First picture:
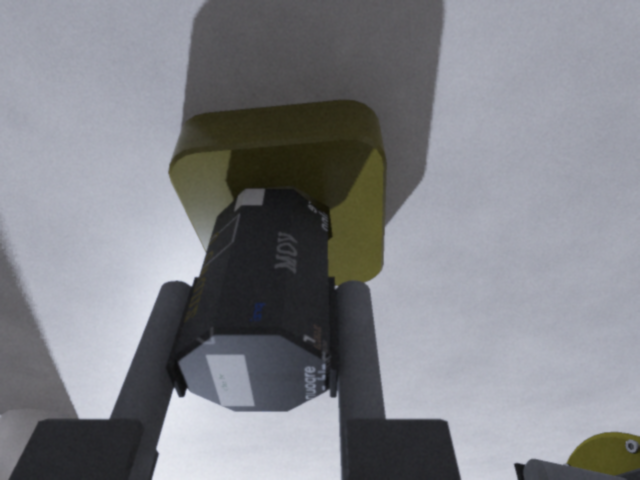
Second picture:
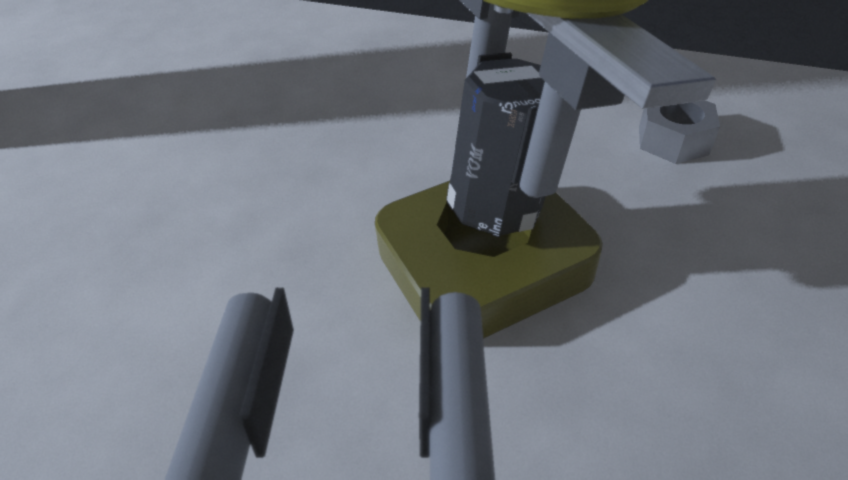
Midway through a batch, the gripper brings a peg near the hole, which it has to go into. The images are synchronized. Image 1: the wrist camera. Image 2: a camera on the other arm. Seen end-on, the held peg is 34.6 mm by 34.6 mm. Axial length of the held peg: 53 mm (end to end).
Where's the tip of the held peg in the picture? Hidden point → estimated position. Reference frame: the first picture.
(274, 231)

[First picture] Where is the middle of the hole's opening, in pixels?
(278, 226)

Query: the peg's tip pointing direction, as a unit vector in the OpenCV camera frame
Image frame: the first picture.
[0.00, -0.65, 0.76]

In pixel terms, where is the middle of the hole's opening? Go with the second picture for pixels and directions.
(485, 220)

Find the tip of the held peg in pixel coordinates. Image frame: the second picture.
(494, 206)

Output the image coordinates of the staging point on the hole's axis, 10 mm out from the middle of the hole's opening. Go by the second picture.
(486, 201)

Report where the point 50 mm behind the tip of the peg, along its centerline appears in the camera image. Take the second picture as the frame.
(519, 90)

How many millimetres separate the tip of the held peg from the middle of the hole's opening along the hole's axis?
5 mm

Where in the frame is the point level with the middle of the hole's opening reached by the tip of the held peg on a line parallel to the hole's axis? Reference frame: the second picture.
(493, 216)

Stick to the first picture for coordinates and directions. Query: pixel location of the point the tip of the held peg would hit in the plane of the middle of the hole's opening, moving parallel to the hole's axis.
(275, 219)

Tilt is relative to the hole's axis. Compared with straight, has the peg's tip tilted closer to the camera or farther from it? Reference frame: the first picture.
Farther from the camera.

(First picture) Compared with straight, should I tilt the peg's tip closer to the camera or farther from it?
Closer to the camera.

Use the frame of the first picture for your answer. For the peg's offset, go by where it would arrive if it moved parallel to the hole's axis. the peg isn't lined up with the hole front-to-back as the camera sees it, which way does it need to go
back, away from the camera

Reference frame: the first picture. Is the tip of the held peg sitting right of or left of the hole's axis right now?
Left

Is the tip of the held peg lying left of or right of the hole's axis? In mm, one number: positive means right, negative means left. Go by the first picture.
-1

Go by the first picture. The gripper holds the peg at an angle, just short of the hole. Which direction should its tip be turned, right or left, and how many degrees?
Left, 2 degrees

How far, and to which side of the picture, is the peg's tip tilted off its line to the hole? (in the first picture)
2° to the right

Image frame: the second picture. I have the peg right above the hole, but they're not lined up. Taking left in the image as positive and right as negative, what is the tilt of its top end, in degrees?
-7°

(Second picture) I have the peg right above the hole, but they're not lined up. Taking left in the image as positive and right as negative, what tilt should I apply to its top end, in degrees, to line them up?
7°
